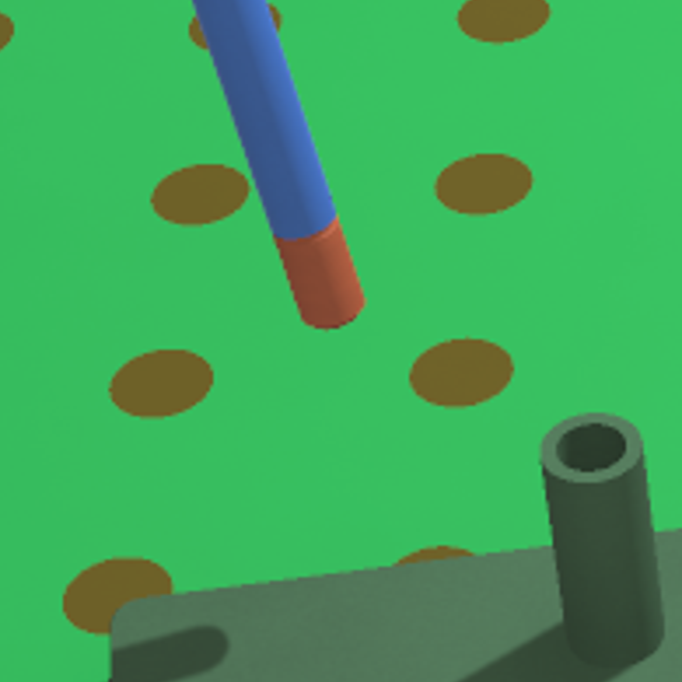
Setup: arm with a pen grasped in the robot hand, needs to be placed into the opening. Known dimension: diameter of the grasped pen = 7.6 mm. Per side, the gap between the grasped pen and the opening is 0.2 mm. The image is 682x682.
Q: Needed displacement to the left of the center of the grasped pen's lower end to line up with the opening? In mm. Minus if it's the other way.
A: -26.2
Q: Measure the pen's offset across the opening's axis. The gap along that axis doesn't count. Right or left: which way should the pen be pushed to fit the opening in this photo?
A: It should be pushed to the right.
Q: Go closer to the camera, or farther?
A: Closer.
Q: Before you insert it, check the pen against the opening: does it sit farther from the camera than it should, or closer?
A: Farther
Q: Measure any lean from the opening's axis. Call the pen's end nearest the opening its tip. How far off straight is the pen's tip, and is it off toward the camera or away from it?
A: 9°, toward the camera
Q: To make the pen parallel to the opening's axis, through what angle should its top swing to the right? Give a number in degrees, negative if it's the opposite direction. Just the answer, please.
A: 7
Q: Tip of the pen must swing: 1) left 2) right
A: 1
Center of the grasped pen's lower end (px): (335, 315)
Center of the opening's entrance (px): (591, 447)
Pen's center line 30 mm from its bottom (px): (259, 91)
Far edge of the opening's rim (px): (586, 424)
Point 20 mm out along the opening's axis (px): (573, 313)
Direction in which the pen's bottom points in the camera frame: [0.19, 0.79, 0.58]
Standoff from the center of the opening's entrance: 8.6 mm
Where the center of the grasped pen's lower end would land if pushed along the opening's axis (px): (346, 372)
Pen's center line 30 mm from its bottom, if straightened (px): (295, 106)
